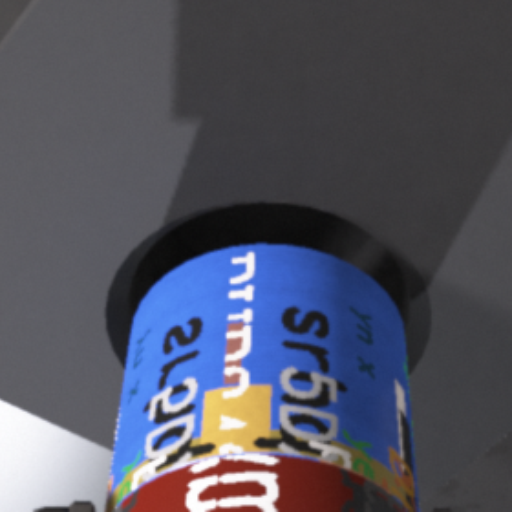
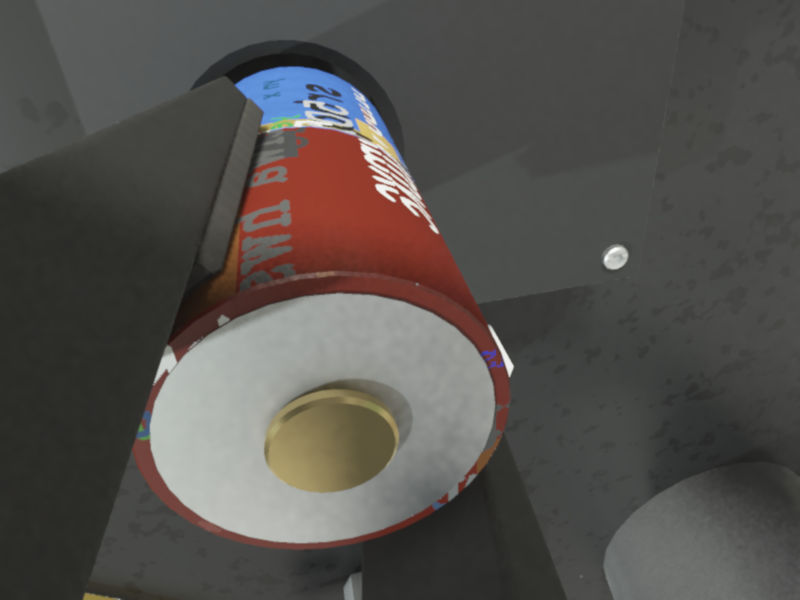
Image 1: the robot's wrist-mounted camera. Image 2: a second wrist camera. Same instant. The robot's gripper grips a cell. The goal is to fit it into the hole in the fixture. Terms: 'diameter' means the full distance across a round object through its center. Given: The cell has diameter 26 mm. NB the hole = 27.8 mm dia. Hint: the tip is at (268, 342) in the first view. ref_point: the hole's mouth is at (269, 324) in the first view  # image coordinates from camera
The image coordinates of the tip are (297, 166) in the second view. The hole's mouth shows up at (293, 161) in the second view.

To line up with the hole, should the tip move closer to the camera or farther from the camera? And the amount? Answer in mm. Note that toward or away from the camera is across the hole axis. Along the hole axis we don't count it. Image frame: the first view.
farther, 0.7 mm
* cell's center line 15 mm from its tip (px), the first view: (264, 472)
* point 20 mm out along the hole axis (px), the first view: (262, 496)
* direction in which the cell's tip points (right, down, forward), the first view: [-0.02, -0.57, 0.82]
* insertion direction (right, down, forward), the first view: [-0.02, -0.57, 0.82]
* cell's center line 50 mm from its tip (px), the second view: (331, 436)
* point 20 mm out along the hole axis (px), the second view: (300, 225)
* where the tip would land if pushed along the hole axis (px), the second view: (296, 158)
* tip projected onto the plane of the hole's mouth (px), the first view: (269, 319)
